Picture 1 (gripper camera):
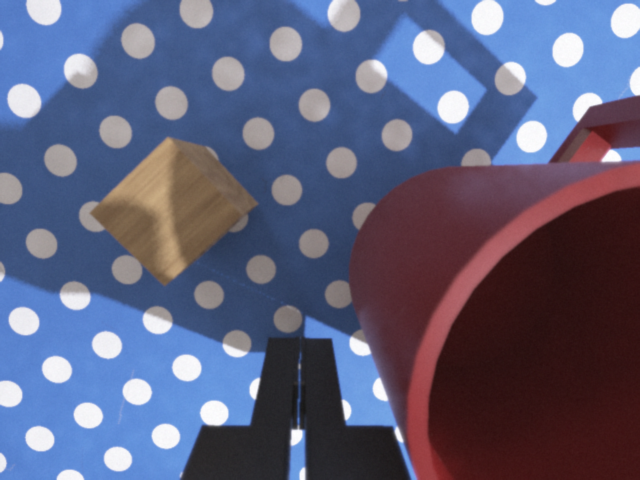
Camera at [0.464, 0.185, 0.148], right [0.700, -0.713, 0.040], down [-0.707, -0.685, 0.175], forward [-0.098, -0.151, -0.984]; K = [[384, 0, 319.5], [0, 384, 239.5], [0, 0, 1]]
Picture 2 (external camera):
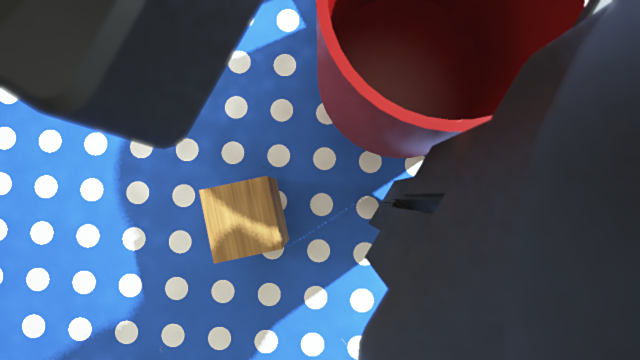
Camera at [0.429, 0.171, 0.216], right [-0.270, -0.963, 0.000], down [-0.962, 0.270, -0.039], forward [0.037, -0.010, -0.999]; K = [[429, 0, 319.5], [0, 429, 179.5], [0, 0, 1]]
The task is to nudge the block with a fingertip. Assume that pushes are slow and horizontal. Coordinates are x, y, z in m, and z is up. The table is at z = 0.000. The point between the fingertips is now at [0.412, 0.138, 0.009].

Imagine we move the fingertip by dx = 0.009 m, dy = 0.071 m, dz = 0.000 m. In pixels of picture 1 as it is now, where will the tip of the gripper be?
[173, 212]

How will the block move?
It slides, and turns clockwise by about 45° (seen from above).
